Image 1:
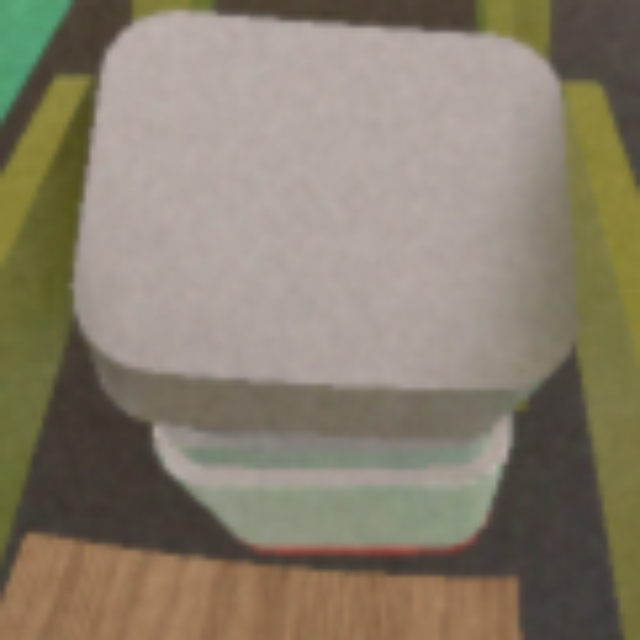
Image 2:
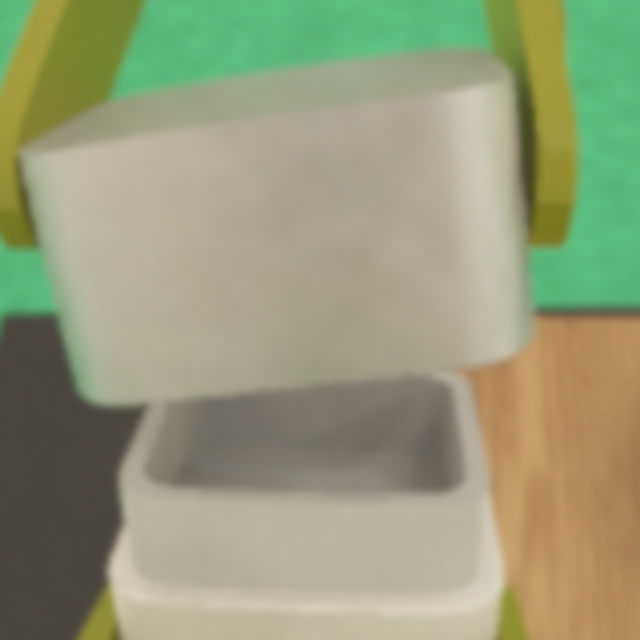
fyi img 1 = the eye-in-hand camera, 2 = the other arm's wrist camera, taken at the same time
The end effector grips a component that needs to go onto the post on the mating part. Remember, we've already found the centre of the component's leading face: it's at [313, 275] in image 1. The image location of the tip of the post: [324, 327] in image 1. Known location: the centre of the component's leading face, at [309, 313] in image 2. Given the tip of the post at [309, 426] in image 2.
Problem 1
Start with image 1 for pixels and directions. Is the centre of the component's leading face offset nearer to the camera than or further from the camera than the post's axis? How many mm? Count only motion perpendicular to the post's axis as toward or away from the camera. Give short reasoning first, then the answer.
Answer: Image 1: leading end at [313, 275], post at [324, 327]
Image 2: leading end at [309, 313], post at [309, 426]
Let g be the gap along the axis, d the offset away from image 1's camera, and s the offset to the right in image 1
s ≈ 0.1 mm
In image 1 it looks 6.4 mm out along the axis: 0.31 g + 0.95 d = 6.4
In image 2 it looks 13.0 mm out along the axis: 0.86 g - 0.5 d - 0.08 s = 13.0
Solving: g = 16.0 mm, d = 1.5 mm
Answer: 1.5 mm further
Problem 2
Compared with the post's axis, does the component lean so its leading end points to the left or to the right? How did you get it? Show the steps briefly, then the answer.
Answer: Leading end at [313, 275]
20 mm back along its center line: [327, 216]
If it were straight, that would be at [298, 211]
The difference has a component of 27.3 px to the right
At about 9.61 px/mm, that's 27.3 / 9.61 = 2.8 mm
Its tail end leans asin(2.8 / 20) = 8° that way, so its leading end points to the left
Answer: Left
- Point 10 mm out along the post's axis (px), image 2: [308, 354]
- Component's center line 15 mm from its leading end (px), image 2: [288, 189]
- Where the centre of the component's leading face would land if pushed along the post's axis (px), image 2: [310, 432]
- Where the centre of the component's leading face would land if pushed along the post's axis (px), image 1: [322, 316]
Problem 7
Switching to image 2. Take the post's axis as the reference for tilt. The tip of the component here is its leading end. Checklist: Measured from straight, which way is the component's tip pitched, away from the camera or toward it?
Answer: The tip is pitched 2° toward the camera.
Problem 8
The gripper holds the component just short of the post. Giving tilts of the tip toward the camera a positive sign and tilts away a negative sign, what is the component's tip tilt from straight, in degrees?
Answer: +2°
